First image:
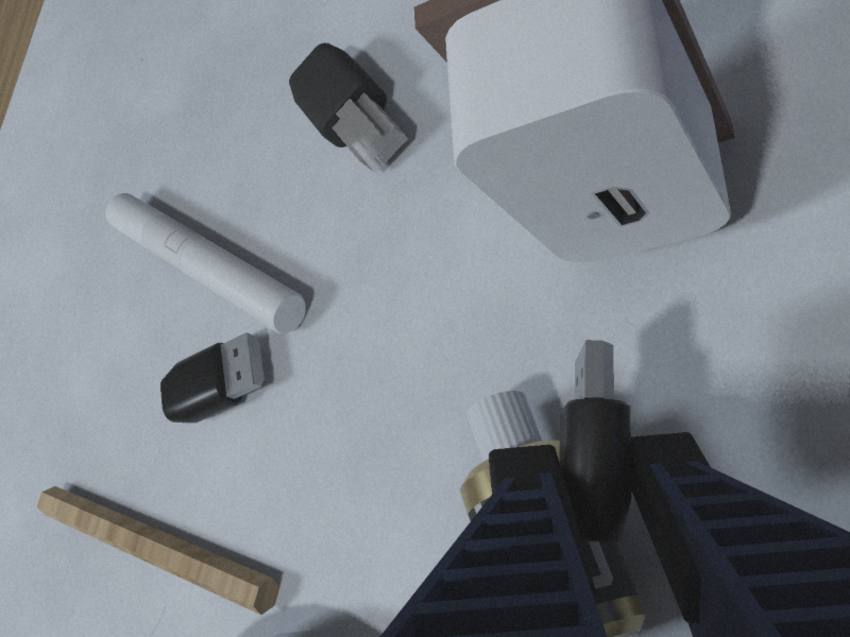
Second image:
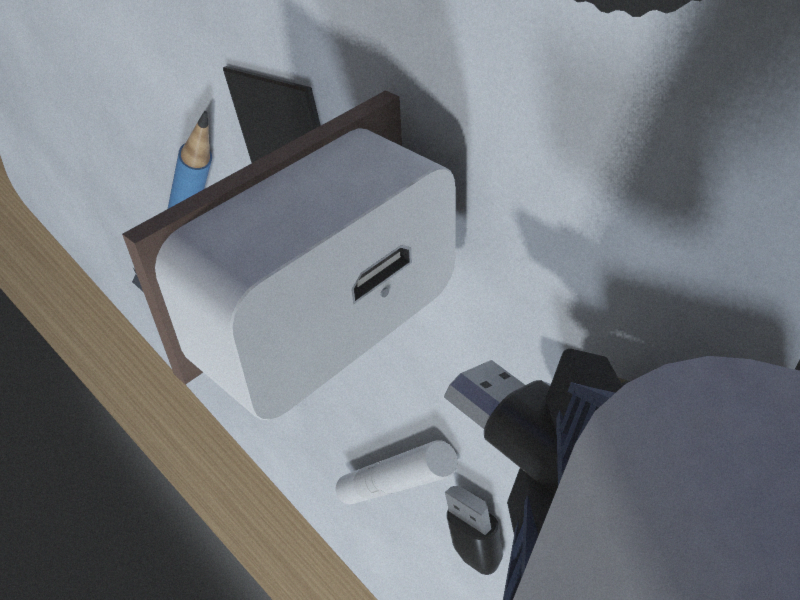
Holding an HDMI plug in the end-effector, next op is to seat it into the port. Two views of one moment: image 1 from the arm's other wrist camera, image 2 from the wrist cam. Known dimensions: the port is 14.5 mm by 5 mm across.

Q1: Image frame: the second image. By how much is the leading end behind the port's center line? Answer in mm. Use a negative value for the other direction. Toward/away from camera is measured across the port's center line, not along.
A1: 3
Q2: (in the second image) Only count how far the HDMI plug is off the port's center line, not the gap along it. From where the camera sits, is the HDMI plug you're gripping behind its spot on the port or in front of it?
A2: Behind
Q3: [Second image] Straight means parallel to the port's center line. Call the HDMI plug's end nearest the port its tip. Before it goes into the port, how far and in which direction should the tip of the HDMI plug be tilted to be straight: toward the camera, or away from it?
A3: 6° away from the camera
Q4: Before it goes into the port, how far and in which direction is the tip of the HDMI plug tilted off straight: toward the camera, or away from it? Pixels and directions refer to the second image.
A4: 6° toward the camera
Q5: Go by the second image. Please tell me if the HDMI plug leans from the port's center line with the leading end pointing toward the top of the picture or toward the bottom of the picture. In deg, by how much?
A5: 4 degrees up
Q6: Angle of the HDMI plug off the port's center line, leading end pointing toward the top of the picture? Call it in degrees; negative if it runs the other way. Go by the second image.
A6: 4
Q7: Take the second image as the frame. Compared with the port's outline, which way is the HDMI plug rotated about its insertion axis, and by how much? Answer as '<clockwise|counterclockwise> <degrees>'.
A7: clockwise 27
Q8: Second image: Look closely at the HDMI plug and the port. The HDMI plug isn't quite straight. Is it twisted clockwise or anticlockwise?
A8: clockwise
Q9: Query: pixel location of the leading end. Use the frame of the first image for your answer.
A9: (594, 351)
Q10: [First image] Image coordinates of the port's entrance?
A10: (623, 206)
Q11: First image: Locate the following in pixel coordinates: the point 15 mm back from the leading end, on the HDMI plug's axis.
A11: (594, 446)
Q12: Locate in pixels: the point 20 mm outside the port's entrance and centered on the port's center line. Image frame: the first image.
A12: (638, 318)
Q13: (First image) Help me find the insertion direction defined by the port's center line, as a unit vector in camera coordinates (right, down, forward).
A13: [-0.05, -0.94, 0.33]
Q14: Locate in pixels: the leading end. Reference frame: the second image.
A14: (470, 375)
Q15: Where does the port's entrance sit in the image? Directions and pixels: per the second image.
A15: (382, 271)
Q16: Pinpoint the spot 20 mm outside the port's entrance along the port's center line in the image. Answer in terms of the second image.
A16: (464, 321)
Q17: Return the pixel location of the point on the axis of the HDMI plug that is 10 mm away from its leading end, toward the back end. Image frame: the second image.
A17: (516, 411)
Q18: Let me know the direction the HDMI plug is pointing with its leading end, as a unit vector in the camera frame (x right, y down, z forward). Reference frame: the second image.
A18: [-0.72, -0.54, 0.45]
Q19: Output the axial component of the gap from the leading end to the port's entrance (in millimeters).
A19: 25
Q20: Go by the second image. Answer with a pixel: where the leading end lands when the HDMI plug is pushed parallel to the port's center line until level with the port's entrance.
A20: (368, 308)
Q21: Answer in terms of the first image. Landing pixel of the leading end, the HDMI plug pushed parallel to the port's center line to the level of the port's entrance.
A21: (576, 207)
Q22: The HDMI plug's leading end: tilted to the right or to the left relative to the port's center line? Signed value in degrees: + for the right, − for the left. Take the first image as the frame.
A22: 7
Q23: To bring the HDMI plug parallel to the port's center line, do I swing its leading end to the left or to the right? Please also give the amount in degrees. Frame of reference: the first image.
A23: 7 degrees left
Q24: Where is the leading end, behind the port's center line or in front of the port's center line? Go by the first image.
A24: In front
